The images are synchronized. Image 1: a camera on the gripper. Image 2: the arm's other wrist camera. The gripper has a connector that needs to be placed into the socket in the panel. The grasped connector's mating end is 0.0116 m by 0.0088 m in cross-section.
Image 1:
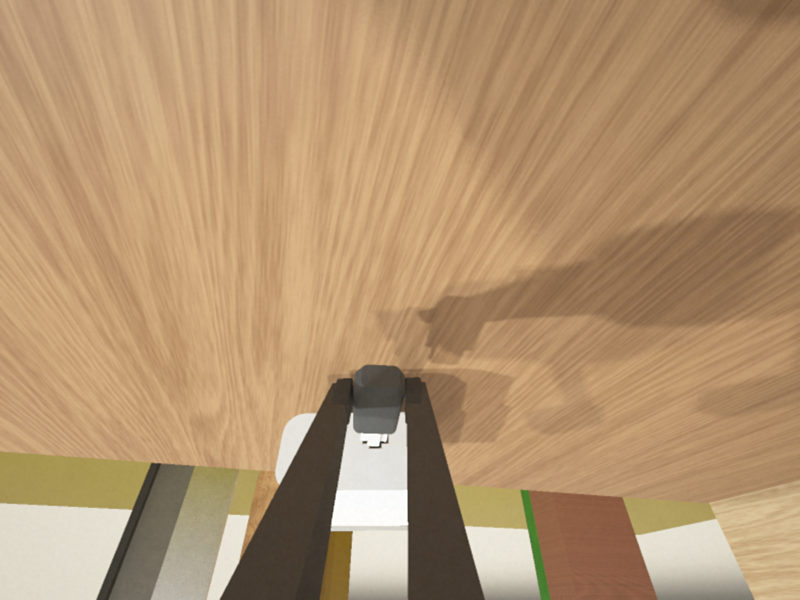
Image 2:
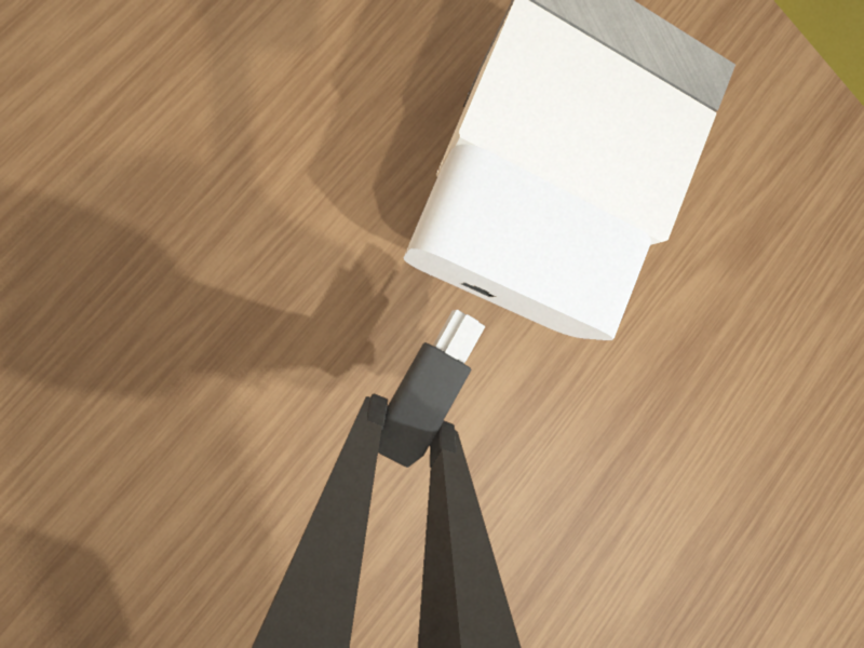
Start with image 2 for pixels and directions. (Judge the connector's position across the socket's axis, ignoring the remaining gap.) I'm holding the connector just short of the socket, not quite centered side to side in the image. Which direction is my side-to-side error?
Rightward.

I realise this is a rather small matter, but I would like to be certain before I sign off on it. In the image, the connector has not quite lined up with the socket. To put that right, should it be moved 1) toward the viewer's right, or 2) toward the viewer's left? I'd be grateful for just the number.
2

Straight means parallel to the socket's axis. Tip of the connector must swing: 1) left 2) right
1

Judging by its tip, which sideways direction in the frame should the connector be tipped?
Left

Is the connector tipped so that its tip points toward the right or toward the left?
Its tip points toward the right.

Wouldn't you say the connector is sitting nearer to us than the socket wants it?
Yes

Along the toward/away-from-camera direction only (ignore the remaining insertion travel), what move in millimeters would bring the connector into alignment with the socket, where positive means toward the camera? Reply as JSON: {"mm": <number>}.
{"mm": -2.9}

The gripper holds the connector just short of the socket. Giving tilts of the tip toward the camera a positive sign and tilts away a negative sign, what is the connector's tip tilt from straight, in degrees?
-1.6°
